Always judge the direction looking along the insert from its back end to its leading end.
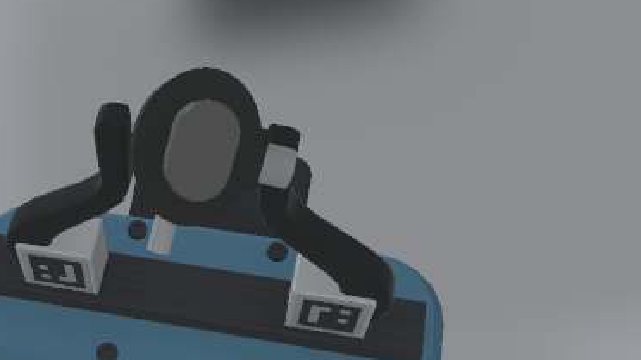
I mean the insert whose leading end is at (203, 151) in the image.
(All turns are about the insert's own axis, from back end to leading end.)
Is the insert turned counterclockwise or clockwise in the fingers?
counterclockwise
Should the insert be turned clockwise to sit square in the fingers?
yes
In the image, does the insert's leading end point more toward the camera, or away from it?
toward
